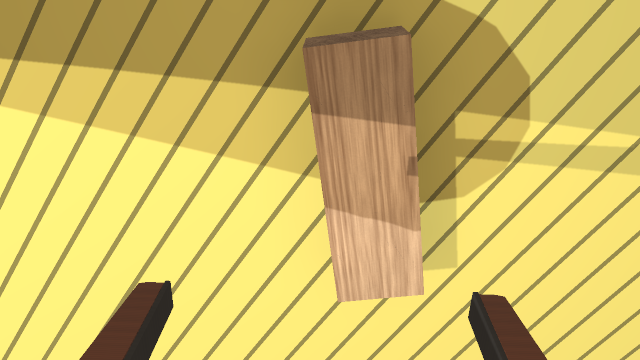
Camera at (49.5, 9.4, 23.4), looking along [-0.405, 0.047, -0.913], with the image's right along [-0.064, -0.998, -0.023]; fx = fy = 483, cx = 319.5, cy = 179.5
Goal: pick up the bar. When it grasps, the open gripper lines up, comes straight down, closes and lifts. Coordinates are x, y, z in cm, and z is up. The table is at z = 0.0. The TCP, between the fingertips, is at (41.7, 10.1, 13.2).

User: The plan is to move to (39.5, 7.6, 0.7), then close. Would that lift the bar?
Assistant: Yes.

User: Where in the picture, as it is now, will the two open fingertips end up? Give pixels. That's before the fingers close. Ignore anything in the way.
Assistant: (303, 174) and (454, 179)

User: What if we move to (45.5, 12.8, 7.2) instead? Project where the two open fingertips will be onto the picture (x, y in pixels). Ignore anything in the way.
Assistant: (129, 95) and (353, 103)

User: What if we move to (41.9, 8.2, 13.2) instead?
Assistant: (247, 283) and (549, 294)

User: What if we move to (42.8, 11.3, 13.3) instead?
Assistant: (118, 261) and (427, 273)
